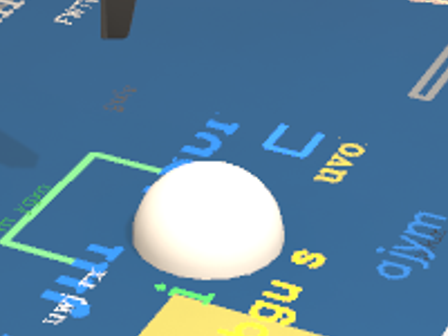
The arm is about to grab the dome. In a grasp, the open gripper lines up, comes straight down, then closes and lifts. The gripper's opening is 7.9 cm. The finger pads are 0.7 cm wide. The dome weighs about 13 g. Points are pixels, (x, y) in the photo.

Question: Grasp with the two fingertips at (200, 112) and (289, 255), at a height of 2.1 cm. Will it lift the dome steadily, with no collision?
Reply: No.
